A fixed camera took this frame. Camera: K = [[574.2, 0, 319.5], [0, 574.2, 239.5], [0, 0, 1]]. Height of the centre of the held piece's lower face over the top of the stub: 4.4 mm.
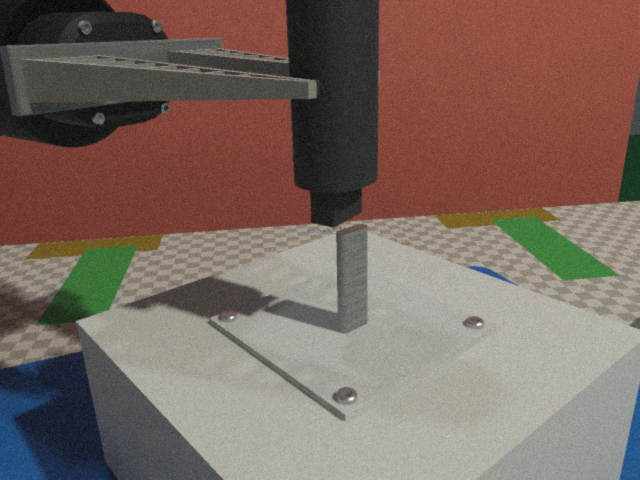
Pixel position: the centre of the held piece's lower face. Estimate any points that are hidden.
x=337, y=217
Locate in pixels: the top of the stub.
x=352, y=229
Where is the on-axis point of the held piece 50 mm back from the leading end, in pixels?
x=334, y=66
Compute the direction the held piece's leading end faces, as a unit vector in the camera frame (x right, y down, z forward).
[0.03, 0.93, 0.37]
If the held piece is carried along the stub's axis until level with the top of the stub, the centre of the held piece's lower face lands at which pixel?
x=337, y=229
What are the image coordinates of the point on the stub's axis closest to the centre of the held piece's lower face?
x=351, y=217
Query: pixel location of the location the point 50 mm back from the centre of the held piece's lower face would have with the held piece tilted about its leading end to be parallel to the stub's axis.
x=334, y=66
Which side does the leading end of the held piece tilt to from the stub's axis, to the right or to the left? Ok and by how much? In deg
0°
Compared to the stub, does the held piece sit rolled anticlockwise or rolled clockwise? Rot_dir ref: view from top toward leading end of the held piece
anticlockwise
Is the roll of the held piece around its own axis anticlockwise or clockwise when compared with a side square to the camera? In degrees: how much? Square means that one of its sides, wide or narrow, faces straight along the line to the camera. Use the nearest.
clockwise, 33°
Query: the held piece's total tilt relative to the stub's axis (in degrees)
0°
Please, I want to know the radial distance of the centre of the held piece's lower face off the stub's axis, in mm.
5.1 mm
